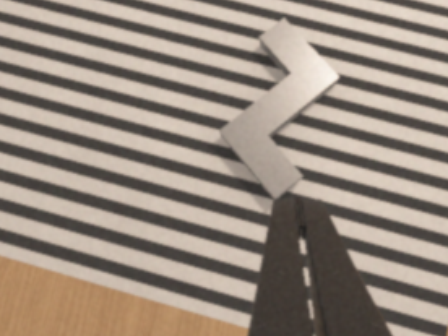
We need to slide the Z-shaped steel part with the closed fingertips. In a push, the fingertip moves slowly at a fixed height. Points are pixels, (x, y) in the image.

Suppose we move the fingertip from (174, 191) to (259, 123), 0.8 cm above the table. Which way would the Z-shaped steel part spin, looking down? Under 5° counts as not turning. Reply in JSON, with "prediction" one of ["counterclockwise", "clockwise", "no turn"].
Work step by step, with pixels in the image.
In the image, it goes mostly right.
The center of mass is at (279, 106).
The push's line passes through the center of mass.
Pushing right, through the center of mass, slides it with almost no turn.
Answer: {"prediction": "no turn"}
